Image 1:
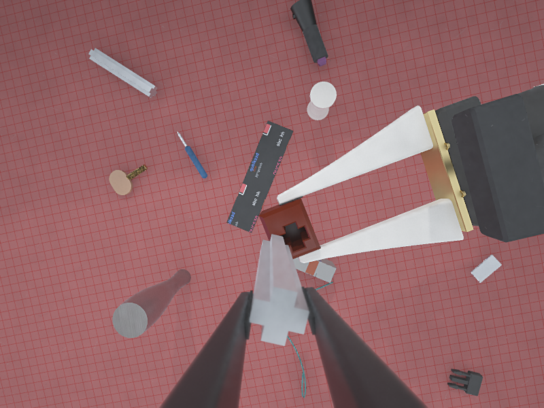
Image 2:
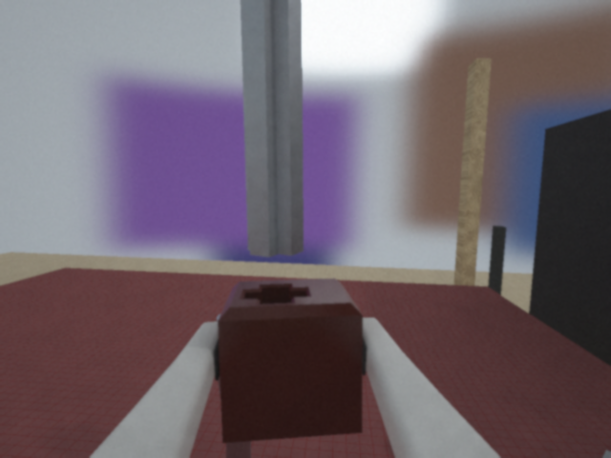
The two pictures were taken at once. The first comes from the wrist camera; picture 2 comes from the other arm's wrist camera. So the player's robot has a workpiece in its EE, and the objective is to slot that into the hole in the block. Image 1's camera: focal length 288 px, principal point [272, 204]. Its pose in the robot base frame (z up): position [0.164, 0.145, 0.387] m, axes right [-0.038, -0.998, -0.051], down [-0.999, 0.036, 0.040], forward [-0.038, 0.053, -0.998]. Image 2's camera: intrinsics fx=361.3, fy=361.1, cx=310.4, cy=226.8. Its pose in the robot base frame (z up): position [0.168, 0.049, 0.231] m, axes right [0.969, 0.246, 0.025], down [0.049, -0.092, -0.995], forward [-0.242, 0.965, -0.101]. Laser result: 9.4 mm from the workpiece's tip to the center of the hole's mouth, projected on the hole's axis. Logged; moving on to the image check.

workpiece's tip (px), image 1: [274, 248]
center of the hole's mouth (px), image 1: [294, 237]
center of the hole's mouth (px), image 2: [275, 292]
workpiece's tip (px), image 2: [275, 250]
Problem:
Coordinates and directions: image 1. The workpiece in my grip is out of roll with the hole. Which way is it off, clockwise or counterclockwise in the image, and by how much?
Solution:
Clockwise, by 35°.
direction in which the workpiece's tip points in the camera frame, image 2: [0.00, 0.99, 0.15]
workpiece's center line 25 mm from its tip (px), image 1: [275, 257]
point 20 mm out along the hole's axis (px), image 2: [274, 220]
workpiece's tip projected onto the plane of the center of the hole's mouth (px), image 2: [276, 280]
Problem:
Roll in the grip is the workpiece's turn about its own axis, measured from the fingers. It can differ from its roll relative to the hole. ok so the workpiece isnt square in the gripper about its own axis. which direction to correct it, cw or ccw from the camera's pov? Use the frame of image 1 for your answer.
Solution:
ccw
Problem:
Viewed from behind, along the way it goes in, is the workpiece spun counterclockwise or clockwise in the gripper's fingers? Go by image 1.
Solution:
clockwise
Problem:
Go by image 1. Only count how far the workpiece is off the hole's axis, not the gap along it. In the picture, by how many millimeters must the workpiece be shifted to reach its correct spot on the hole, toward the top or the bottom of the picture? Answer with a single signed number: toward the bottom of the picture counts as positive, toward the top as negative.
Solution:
-4.9 mm
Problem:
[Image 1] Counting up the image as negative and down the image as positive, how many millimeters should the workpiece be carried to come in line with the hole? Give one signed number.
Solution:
-4.9 mm
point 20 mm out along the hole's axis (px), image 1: [295, 243]
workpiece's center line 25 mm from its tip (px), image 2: [274, 169]
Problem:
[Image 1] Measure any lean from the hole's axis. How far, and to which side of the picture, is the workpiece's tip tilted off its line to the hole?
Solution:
2° to the left
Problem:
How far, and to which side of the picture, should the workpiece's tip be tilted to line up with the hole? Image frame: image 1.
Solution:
2° to the right
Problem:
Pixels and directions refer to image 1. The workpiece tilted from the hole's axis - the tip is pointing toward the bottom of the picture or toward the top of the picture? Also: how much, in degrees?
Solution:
1° down
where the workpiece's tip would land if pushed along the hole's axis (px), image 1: [274, 244]
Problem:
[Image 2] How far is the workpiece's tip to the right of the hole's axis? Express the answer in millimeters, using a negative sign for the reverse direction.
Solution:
+0.2
